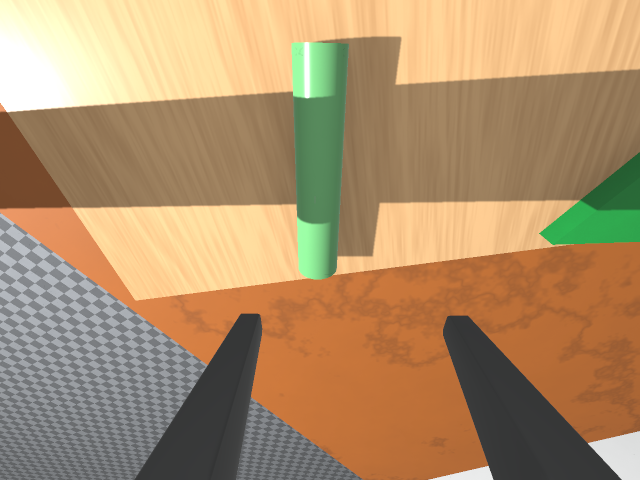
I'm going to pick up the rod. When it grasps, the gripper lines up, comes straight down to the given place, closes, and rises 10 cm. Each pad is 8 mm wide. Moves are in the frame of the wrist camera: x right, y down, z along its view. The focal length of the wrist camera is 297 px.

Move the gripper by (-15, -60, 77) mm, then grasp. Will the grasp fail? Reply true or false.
false

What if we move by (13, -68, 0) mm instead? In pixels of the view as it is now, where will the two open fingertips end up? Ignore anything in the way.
(303, 100) and (487, 101)

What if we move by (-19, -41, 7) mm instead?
(208, 192) and (378, 194)

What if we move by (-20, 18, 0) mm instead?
(196, 379) and (380, 381)

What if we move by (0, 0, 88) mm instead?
(290, 281) and (383, 282)
